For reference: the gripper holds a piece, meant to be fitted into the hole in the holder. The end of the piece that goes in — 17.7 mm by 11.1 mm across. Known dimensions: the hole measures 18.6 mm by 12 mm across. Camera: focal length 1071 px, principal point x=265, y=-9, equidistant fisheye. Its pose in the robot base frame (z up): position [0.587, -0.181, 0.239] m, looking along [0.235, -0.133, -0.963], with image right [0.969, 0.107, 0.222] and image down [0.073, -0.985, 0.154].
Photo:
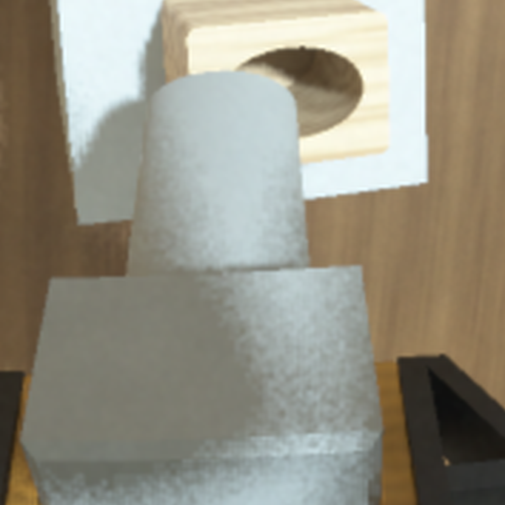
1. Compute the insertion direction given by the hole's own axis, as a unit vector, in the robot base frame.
[0.00, 0.00, -1.00]
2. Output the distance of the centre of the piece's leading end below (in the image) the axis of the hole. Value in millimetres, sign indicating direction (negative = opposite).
0.1
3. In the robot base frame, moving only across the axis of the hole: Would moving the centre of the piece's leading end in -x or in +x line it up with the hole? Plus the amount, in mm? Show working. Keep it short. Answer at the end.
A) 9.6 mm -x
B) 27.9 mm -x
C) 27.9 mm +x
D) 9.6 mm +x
Move right ≈ 9.7 mm, along [0.99, 0.11, 0.00]
Move down in the image ≈ -0.1 mm, along [0.11, -0.99, 0.00]
x: 9.7 × 0.99 + -0.1 × 0.11 = 9.6 mm
=> D
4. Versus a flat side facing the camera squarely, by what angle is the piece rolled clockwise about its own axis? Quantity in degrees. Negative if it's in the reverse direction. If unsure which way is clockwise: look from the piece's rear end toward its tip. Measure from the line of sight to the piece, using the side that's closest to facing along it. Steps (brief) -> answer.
Across its tip, its midline runs from x=154, y=109 to x=287, y=103
Square to the camera, that would run from x=154, y=105 to x=287, y=107
So it's rolled about 5° counterclockwise
=> -5
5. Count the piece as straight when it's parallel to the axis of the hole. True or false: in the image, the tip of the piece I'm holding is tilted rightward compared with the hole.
True
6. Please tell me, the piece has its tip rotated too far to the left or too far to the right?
Too far to the right.
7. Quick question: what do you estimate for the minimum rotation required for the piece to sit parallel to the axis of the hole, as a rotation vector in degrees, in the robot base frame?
[-20, 9, 0]
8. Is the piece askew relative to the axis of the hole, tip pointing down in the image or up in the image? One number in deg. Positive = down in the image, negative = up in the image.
-18
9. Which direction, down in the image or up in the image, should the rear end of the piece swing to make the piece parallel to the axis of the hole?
Up
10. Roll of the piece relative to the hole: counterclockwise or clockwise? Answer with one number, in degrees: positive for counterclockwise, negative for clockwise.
2
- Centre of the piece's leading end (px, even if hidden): x=220, y=106
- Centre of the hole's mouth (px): x=292, y=93
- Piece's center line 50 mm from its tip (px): x=215, y=442
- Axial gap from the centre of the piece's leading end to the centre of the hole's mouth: 3.7 mm
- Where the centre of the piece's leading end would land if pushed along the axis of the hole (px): x=215, y=98
